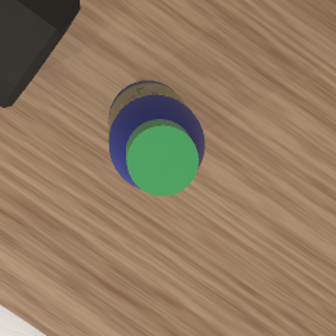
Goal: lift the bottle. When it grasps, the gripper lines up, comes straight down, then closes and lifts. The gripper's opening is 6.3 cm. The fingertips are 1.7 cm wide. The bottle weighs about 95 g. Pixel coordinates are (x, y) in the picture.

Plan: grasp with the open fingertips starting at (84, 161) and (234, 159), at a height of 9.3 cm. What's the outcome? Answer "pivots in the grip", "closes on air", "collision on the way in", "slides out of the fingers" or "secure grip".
secure grip
